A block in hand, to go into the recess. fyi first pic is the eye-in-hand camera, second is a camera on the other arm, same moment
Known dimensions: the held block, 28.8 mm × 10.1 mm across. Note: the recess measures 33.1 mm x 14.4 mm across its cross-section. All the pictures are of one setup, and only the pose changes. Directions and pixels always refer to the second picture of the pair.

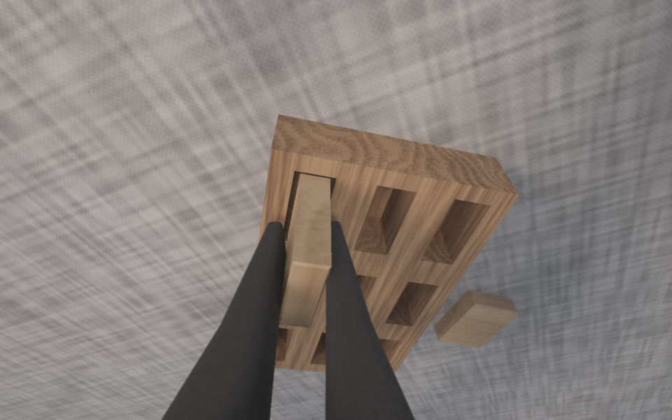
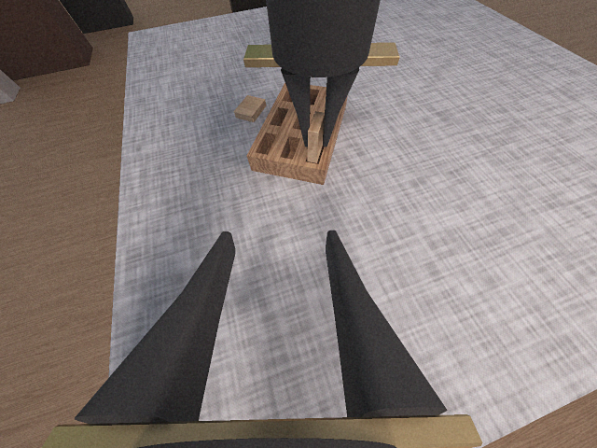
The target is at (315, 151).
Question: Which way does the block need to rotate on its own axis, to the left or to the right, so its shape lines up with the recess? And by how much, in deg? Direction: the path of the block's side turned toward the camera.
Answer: 0 degrees

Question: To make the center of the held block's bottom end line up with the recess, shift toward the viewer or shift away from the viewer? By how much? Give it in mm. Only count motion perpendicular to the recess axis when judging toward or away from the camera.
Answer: 2 mm away

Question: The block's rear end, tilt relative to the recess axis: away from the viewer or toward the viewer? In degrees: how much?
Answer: 0 degrees

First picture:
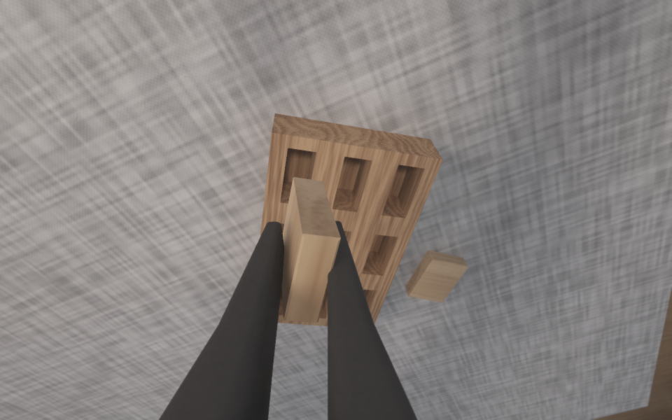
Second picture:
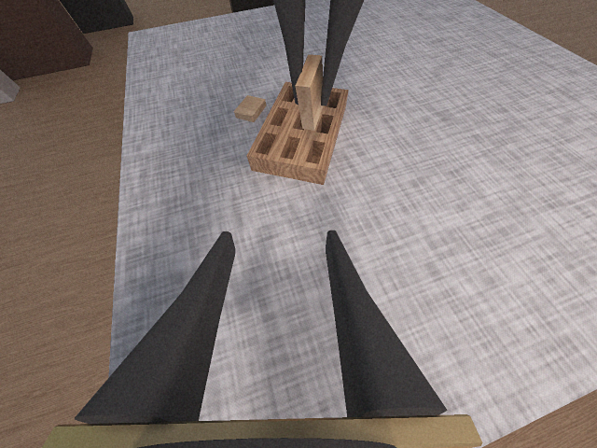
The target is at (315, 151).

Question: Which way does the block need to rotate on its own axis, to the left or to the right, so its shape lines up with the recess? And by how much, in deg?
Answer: 3 degrees right

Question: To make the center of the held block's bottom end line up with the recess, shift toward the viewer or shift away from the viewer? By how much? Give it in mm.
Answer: 19 mm away

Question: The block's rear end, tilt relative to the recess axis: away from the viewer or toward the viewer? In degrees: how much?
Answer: 9 degrees toward

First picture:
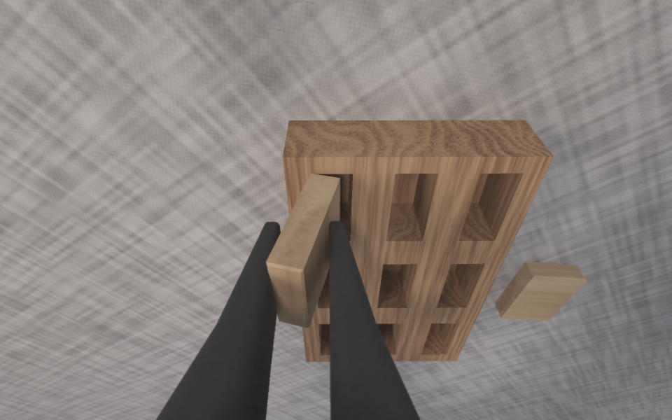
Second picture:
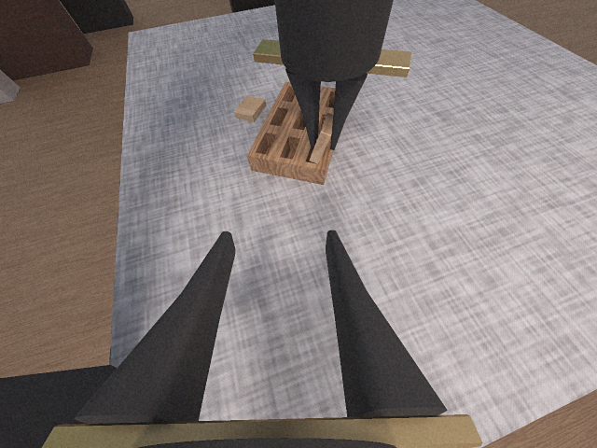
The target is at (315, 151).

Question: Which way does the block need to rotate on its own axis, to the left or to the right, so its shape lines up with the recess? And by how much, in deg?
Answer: 0 degrees

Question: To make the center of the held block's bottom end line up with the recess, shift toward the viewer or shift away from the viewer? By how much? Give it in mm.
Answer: 4 mm away

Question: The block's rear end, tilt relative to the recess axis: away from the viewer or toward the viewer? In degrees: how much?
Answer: 2 degrees toward

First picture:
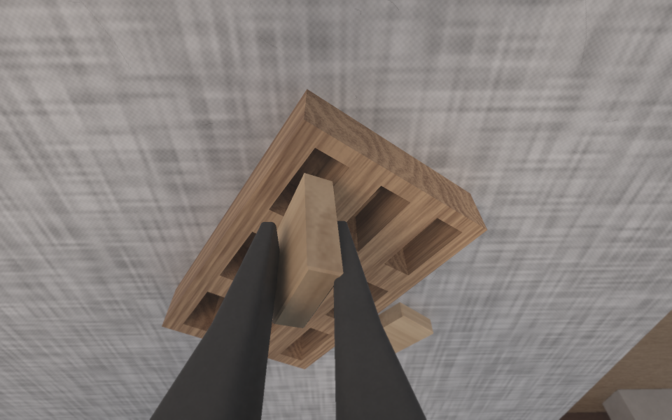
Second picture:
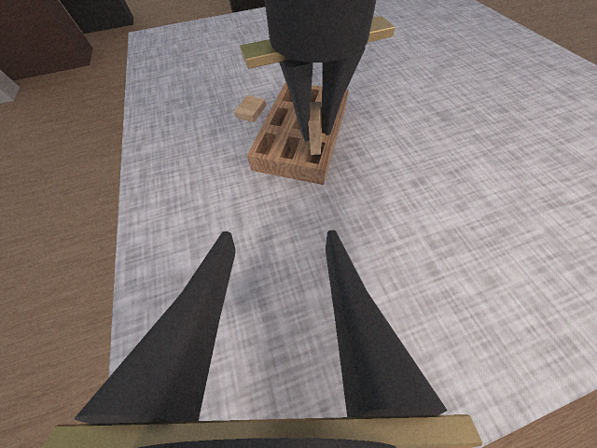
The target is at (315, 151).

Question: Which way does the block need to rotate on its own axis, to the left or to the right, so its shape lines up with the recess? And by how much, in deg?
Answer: 11 degrees left

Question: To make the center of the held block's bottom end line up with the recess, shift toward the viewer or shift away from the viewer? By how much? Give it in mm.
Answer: 2 mm toward

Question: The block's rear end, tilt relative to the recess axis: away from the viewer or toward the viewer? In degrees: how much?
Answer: 1 degree away

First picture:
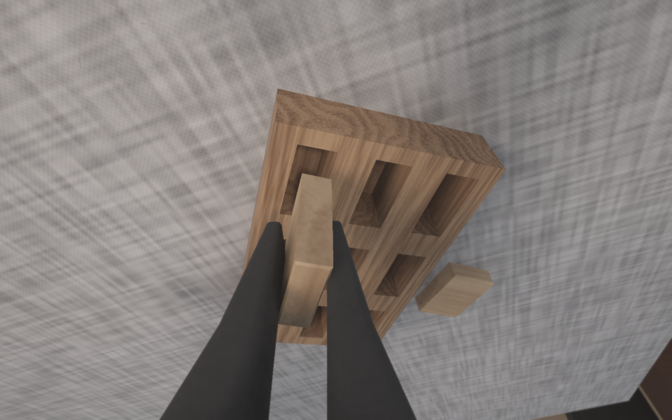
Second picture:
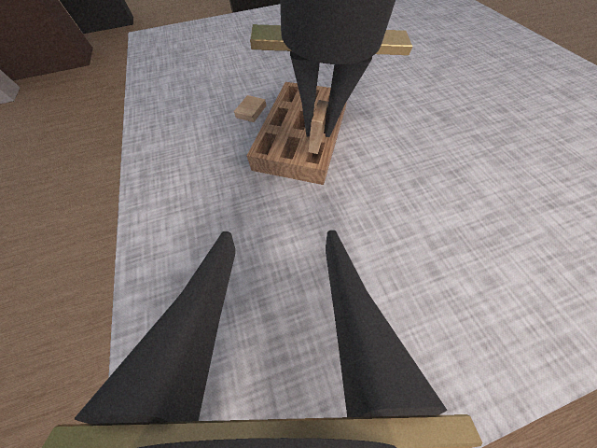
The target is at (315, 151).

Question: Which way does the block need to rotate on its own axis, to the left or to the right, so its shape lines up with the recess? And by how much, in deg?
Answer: 1 degree left

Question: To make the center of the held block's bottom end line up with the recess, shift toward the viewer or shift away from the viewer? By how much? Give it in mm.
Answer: 3 mm toward

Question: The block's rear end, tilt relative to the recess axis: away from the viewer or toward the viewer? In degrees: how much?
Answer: 2 degrees toward

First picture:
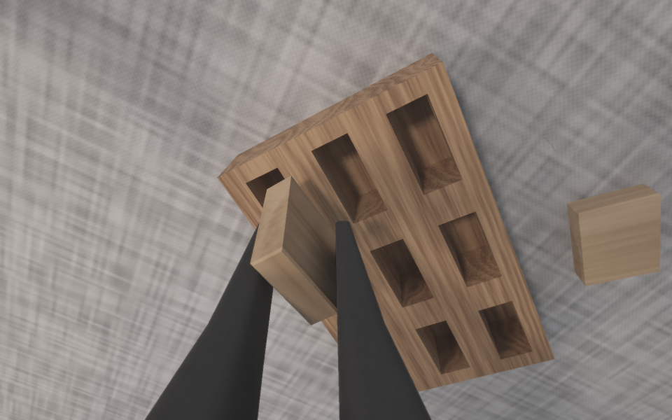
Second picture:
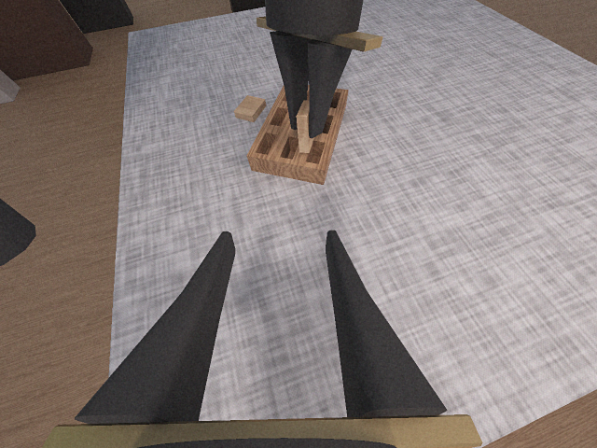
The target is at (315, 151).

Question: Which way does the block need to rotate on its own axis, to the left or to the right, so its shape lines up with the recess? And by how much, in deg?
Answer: 3 degrees left

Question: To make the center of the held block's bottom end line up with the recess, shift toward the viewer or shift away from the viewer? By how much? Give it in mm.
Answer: 2 mm toward

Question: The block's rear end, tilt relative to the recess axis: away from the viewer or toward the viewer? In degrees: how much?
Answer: 8 degrees away
